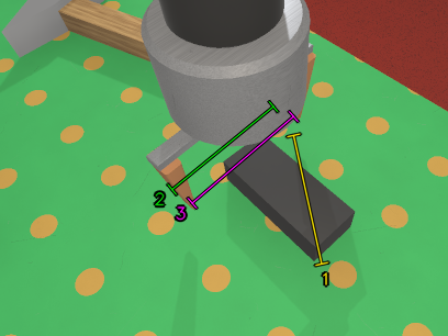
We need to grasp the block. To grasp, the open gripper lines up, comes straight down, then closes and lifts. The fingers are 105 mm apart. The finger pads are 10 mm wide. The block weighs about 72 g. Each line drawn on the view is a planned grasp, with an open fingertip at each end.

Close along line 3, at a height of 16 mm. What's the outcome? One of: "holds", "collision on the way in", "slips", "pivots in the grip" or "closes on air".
holds
